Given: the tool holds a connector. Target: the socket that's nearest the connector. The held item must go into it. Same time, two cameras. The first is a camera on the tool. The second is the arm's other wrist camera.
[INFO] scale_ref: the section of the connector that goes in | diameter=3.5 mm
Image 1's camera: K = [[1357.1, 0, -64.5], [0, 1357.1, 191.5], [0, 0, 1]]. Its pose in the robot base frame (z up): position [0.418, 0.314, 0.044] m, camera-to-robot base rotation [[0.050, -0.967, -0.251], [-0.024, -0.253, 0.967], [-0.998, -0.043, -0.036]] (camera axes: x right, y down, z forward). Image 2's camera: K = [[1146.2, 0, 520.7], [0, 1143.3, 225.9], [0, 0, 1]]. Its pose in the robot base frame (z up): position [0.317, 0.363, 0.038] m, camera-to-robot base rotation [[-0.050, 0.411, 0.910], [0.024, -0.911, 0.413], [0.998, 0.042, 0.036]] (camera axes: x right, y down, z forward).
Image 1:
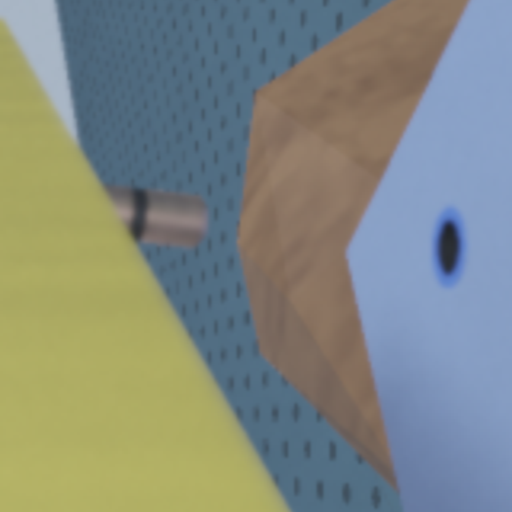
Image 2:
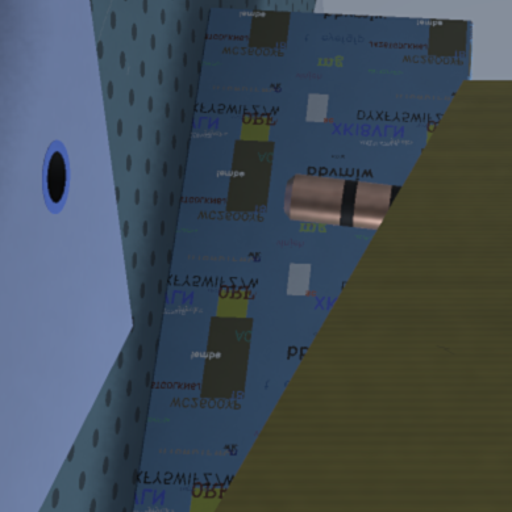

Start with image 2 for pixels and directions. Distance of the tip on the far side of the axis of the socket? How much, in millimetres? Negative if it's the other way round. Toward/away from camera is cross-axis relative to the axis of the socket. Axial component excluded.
0.9
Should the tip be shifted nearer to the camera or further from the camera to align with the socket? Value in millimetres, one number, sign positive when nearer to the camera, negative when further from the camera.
0.9
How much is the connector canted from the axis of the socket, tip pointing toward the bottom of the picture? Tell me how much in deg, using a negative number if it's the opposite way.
-4
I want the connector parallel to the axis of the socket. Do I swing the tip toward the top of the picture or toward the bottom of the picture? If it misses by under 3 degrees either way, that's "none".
Down
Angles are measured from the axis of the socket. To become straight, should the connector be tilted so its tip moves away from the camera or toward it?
It should be tilted so its tip moves away from the camera.
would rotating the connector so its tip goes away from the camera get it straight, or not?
yes
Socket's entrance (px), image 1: [449, 247]
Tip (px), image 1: [202, 222]
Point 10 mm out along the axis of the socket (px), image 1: [301, 241]
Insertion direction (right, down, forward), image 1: [1.00, 0.04, 0.04]
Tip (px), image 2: [286, 195]
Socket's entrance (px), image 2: [56, 177]
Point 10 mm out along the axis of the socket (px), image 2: [193, 183]
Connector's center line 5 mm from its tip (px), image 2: [353, 203]
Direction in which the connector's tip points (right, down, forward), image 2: [-0.99, -0.12, -0.10]
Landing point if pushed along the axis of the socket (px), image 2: [60, 186]
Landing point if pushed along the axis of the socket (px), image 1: [452, 233]
